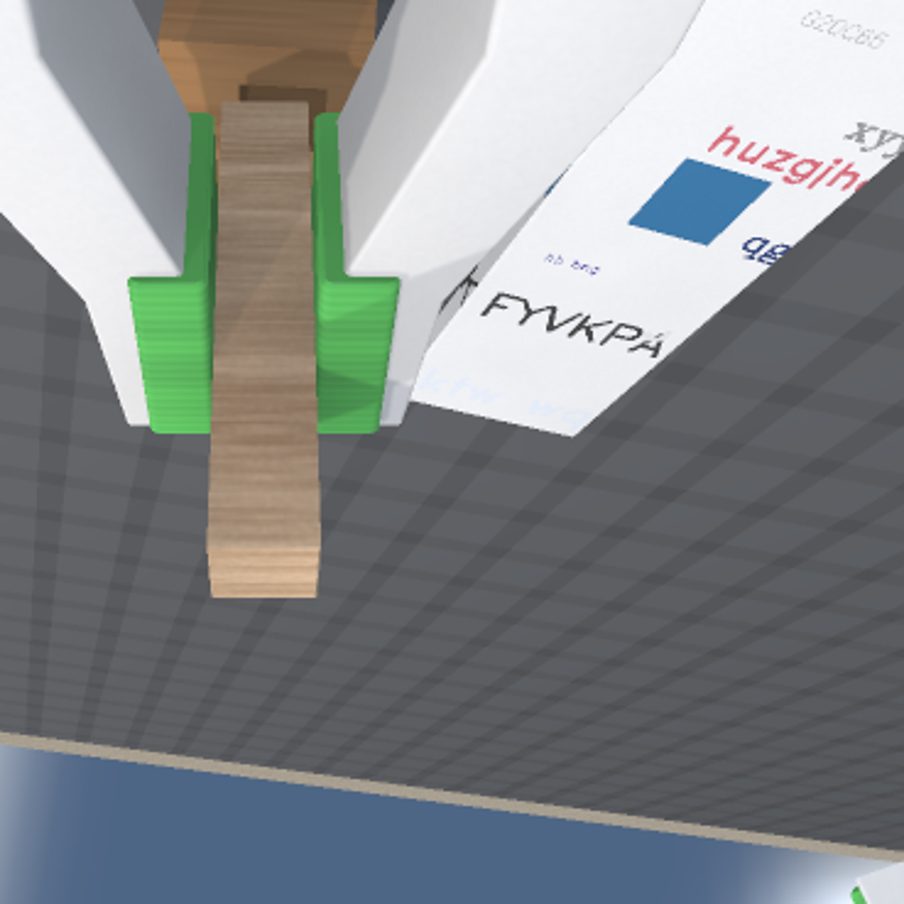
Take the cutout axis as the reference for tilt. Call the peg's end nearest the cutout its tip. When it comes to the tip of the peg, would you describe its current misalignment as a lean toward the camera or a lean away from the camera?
Away
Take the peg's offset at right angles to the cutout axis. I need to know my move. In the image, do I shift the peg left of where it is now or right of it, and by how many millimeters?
Right of it, 2.0 mm
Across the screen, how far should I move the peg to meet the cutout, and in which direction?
2.0 mm to the right
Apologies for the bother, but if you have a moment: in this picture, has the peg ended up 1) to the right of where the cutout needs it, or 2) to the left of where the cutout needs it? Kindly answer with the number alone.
2
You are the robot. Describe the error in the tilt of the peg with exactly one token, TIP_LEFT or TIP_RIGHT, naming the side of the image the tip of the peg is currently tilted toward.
TIP_LEFT
